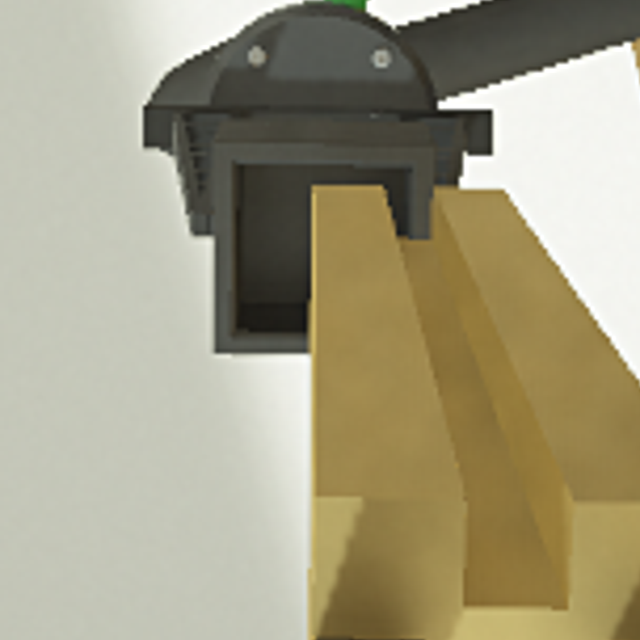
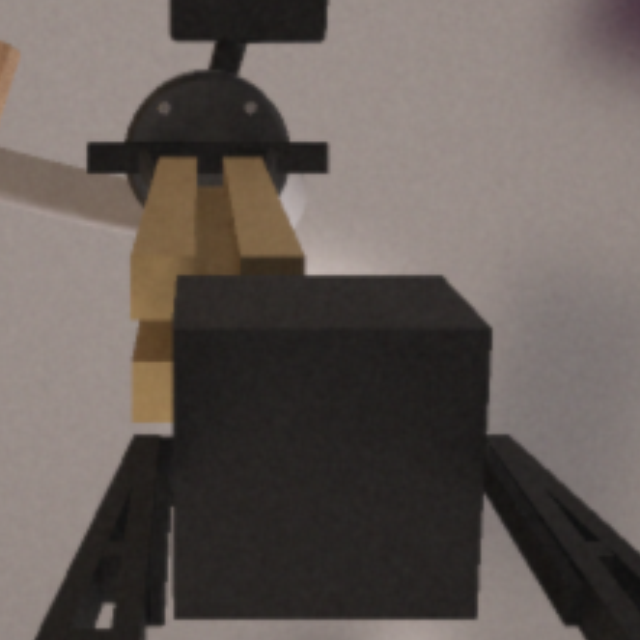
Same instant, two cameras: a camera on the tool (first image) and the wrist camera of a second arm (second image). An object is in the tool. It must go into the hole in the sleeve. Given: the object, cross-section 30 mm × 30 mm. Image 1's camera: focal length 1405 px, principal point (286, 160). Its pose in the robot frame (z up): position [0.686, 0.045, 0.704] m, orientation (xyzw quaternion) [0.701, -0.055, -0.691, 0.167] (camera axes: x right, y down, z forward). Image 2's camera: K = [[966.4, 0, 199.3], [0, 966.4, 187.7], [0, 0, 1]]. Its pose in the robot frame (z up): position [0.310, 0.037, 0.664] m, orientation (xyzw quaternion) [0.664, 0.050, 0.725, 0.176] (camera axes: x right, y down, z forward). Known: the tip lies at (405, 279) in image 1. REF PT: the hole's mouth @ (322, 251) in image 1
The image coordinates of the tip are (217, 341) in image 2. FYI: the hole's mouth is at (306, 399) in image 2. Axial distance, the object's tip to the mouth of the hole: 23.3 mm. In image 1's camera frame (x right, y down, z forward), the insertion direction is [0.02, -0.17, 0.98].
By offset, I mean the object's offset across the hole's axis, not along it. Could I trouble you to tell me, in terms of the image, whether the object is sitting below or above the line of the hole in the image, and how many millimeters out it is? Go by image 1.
Above, 1.1 mm

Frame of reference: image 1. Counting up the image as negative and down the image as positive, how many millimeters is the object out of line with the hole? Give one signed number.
-1.1 mm

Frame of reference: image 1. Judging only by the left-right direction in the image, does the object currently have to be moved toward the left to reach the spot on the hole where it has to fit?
Yes

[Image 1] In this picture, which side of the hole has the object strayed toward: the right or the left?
It has strayed toward the right.
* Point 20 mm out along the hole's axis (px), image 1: (323, 280)
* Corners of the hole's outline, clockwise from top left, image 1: (236, 164), (412, 167), (406, 336), (235, 332)
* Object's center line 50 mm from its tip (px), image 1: (432, 382)
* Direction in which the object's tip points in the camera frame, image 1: [0.02, -0.17, 0.98]
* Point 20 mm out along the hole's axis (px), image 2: (293, 354)
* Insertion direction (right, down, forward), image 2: [0.00, 0.17, -0.99]
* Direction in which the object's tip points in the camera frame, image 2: [0.00, 0.17, -0.99]
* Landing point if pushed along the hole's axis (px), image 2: (220, 392)
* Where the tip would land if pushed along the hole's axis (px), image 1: (396, 245)
